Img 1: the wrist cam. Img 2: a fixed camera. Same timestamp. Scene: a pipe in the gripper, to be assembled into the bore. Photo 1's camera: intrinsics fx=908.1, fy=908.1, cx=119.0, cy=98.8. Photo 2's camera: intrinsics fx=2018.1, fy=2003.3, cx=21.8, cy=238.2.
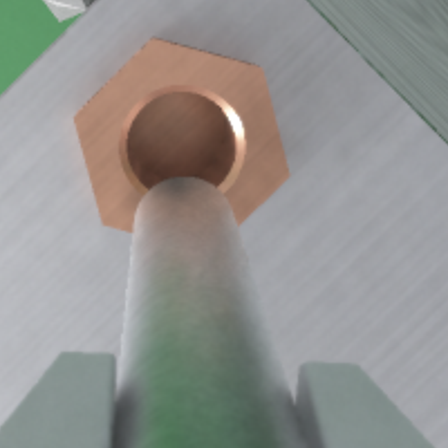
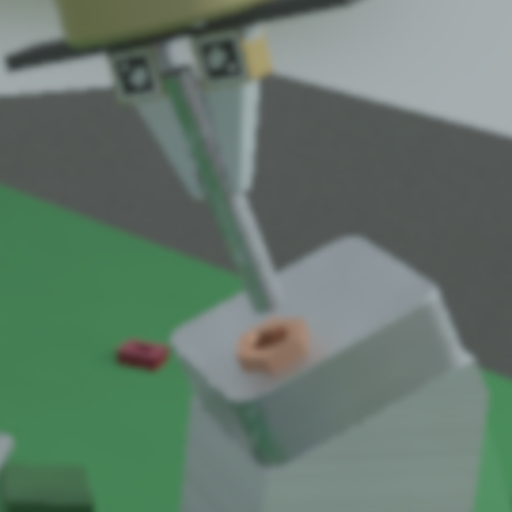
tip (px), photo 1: (184, 225)
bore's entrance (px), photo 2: (269, 337)
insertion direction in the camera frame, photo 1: [0.02, -0.09, 1.00]

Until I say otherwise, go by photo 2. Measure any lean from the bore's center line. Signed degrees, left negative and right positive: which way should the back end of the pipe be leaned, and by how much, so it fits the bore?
-2°

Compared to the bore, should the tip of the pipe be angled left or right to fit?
Right.

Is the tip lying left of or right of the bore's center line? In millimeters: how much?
4 mm right
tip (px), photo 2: (268, 305)
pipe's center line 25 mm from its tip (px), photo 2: (242, 238)
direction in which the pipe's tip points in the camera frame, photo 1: [0.04, -0.13, 0.99]
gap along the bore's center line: 7 mm
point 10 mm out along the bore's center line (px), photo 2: (257, 311)
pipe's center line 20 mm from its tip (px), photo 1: (191, 290)

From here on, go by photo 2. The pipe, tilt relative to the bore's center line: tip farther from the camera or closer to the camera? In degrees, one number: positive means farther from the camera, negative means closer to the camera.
-1
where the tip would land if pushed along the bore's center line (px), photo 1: (180, 210)
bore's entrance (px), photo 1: (181, 147)
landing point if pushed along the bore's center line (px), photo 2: (277, 324)
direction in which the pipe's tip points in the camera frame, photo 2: [0.37, 0.86, 0.35]

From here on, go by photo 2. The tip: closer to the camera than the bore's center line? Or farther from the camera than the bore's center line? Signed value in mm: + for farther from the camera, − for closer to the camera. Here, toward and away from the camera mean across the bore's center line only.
6

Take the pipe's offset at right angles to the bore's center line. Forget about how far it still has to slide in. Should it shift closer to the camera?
Yes
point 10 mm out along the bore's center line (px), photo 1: (186, 161)
